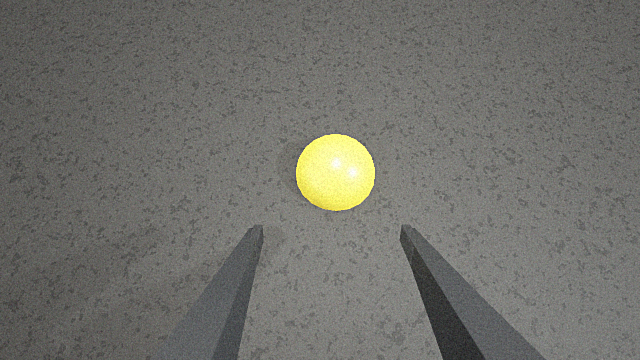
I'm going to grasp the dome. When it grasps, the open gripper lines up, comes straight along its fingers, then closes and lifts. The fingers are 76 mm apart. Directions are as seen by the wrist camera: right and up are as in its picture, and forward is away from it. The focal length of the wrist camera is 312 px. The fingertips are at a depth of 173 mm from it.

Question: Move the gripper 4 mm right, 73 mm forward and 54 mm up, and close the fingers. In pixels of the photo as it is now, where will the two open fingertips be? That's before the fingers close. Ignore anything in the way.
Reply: [285, 148] and [382, 149]

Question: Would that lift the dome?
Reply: No

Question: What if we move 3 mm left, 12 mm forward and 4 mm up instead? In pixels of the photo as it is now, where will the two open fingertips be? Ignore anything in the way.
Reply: [262, 222] and [390, 222]

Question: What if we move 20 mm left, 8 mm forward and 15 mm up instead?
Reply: [231, 204] and [362, 204]

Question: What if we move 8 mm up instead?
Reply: [263, 218] and [400, 218]

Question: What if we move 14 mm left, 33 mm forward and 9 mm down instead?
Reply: [251, 237] and [366, 237]

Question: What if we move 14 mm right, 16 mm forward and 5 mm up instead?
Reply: [292, 219] and [417, 219]

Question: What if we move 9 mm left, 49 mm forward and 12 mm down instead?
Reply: [263, 238] and [370, 238]

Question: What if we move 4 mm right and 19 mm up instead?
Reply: [271, 198] and [408, 198]

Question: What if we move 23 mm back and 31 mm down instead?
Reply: [254, 306] and [412, 305]
